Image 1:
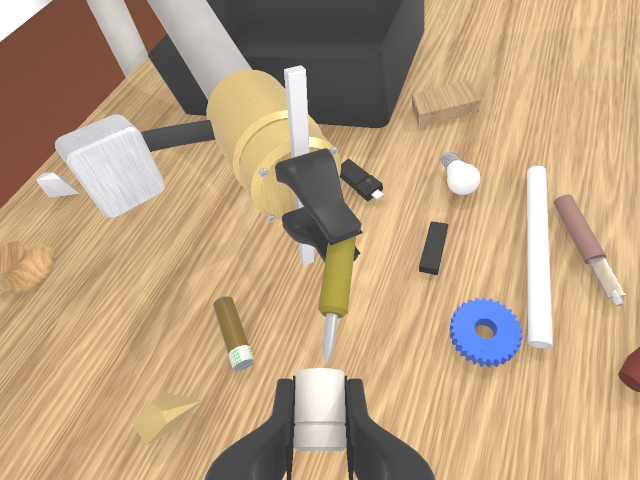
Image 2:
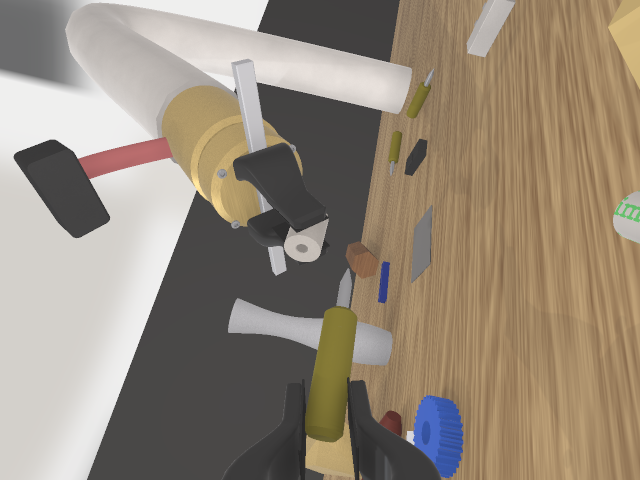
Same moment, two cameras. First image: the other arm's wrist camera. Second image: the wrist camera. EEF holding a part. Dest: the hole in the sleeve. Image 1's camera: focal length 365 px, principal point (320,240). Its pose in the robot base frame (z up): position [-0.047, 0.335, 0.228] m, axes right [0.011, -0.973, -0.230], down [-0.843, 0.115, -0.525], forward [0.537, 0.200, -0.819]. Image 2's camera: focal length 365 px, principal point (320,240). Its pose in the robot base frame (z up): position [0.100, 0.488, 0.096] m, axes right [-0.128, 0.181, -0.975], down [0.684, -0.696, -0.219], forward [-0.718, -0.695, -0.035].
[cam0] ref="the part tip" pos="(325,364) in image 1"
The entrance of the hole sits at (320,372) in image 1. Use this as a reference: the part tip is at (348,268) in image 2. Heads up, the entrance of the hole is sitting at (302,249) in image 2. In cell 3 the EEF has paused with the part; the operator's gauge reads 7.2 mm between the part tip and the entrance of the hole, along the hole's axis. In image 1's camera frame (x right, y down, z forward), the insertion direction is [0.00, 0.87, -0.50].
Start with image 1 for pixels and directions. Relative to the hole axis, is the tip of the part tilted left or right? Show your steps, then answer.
Tip at (325,364)
50 mm back along its center line: (339,258)
If it were straight, that would be at (324,257)
The difference has a component of 14.7 px right
At about 2.06 px/mm, that's 14.7 / 2.06 = 7.1 mm
Its back end leans asin(7.1 / 50) = 8° that way, so its tip points left
Answer: Left
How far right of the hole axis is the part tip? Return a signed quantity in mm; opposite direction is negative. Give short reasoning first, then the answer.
Tip at (325,364), hole at (320,372)
Gap along the axis ≈ 7.2 mm
Pushed straight in, it lands at (325,382)
Its miss has a component of 5.8 px right
Scale that way ≈ 2.62 px/mm
Offset = 5.8 / 2.62 = 2.2 mm
Answer: 2.2
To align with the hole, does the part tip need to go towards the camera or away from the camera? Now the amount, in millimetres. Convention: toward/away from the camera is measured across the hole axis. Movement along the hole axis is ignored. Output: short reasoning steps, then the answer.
Image 1: tip at (325,364), hole at (320,372)
Image 2: tip at (348,268), hole at (302,249)
Let g be the gap along the axis, d the offset away from image 1's camera, and s the offset to the right in image 1
s ≈ 2.2 mm
In image 1 it looks 3.2 mm out along the axis: 0.99 g - 0.17 d = 3.2
In image 2 it looks 22.0 mm across the axis (right is positive): 0.96 d + 0.28 s = 22.0
Solving: g = 7.1 mm, d = 22.3 mm
Answer: 22.3 mm towards
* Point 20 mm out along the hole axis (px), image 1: (320,318)
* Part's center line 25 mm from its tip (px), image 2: (340,319)
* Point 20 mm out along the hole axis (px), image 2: (292,281)
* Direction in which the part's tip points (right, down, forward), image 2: [0.18, -0.77, 0.61]
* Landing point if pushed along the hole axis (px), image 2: (350,257)
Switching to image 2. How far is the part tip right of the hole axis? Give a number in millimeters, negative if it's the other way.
22.3
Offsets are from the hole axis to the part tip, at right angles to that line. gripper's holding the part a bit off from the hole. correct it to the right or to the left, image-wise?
to the left
